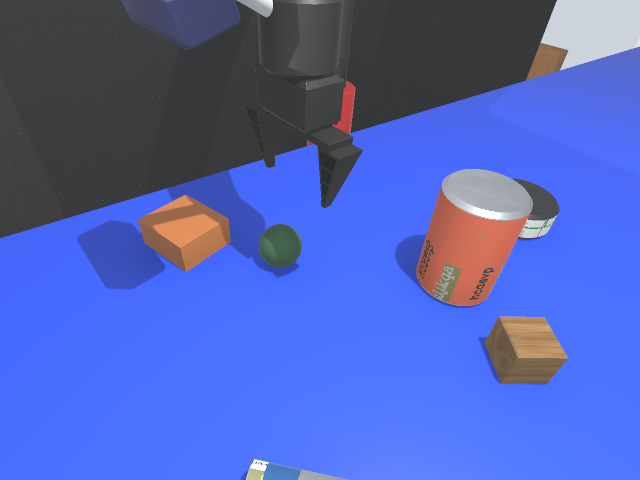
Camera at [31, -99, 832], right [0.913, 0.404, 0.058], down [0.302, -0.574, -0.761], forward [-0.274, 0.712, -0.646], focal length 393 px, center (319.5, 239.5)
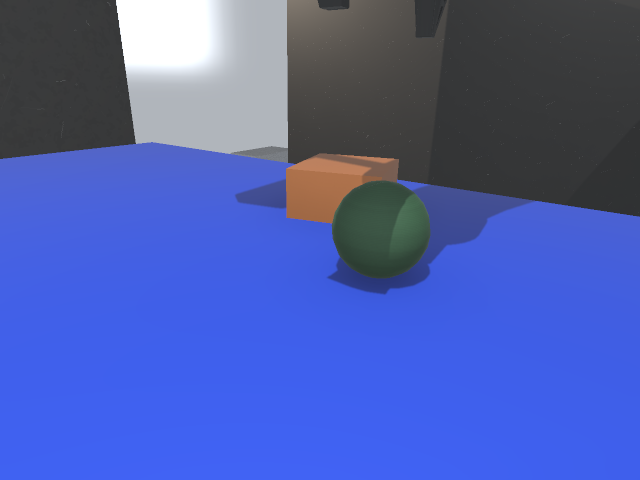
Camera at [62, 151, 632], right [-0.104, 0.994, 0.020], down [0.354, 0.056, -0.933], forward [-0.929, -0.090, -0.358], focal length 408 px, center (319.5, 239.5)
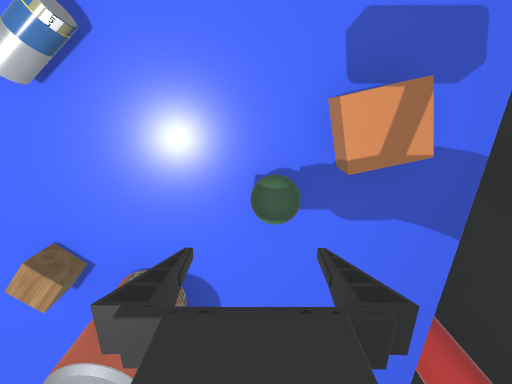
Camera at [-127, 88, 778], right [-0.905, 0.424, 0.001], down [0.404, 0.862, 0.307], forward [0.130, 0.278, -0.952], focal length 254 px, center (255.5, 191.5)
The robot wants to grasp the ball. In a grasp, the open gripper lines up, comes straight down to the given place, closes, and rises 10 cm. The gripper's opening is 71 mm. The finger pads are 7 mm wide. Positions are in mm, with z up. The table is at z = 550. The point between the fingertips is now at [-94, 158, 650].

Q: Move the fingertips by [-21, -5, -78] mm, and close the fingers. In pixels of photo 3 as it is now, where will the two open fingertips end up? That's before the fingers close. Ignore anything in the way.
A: [233, 190] and [317, 190]

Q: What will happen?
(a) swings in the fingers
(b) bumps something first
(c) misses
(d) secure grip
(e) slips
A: d
